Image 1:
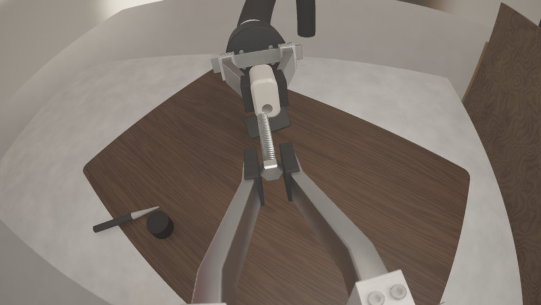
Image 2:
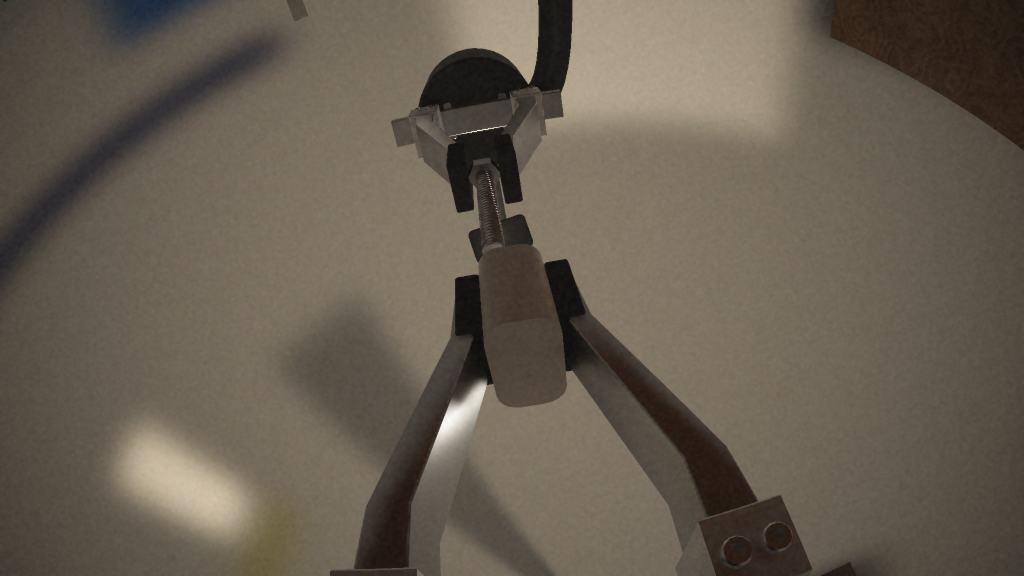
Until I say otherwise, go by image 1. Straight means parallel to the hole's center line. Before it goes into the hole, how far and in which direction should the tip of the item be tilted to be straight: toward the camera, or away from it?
7° away from the camera
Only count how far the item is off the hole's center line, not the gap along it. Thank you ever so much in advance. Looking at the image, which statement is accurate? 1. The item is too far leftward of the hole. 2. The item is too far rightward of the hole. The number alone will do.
1
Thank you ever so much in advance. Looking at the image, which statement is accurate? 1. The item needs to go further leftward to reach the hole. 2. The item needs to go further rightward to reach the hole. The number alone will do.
2
